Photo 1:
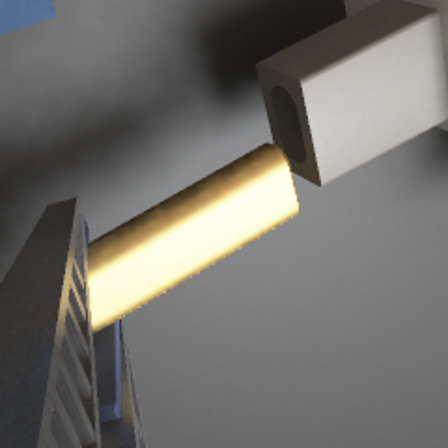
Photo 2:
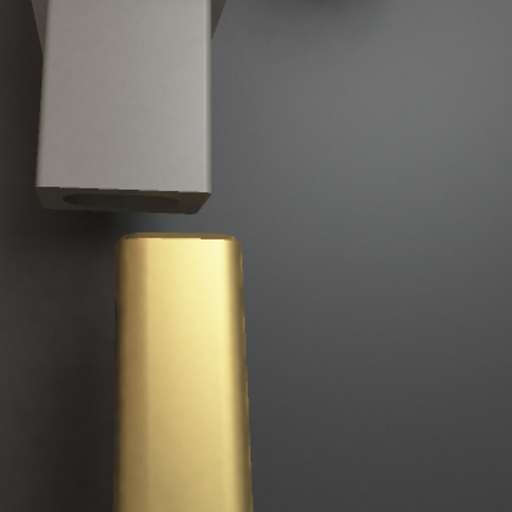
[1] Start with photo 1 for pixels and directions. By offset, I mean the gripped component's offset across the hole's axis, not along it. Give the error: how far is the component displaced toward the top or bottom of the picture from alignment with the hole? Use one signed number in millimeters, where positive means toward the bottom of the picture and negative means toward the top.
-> +6.0 mm
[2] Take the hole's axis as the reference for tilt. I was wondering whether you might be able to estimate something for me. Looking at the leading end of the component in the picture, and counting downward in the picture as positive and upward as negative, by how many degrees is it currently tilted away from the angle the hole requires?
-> -2°
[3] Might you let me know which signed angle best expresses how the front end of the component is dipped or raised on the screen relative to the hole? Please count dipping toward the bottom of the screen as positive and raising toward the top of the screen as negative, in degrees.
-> -2°
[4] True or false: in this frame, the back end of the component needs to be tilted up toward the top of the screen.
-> True
